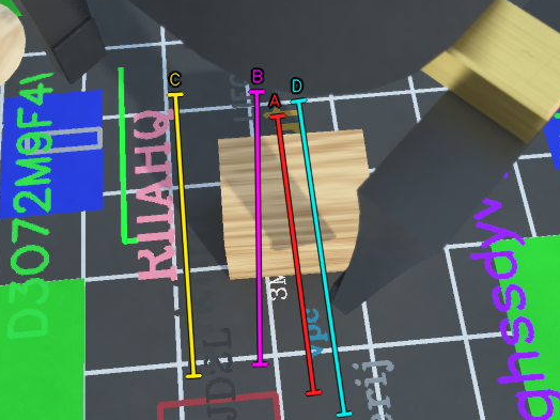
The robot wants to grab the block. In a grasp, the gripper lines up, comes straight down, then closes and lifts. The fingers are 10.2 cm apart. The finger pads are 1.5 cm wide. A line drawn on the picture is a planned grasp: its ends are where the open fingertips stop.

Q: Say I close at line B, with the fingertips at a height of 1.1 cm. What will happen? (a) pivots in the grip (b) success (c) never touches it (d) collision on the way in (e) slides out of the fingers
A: b
